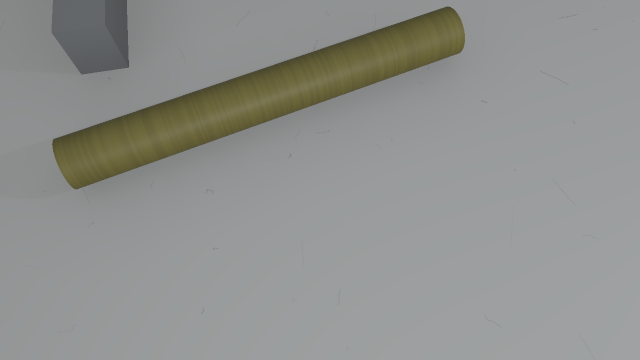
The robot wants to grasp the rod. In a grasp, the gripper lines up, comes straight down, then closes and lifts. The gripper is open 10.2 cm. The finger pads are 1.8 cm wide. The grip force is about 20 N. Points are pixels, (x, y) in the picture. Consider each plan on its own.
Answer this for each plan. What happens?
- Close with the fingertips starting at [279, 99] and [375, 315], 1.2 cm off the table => A finger hits the rod on the way in.
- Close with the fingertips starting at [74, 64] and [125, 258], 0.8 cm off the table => A finger hits the solid steel bar on the way in.
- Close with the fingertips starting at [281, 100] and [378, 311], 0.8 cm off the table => A finger hits the rod on the way in.
